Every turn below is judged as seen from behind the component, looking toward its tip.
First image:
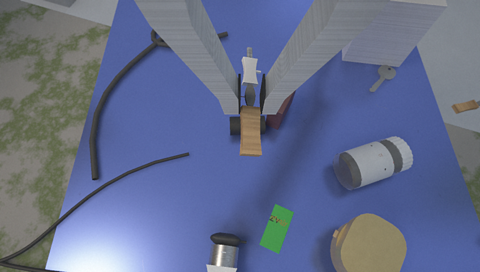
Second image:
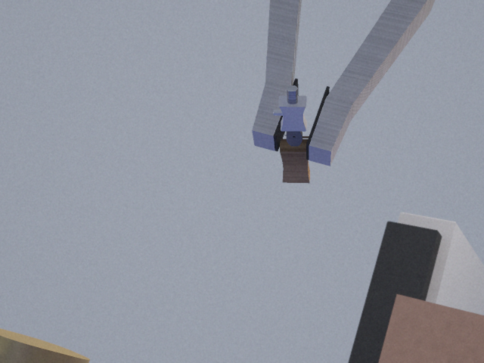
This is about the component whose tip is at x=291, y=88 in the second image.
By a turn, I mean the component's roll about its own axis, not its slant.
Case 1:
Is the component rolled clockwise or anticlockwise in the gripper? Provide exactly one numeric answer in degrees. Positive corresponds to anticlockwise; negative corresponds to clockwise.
-16
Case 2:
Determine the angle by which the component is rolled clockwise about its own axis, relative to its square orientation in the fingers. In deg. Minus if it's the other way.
16
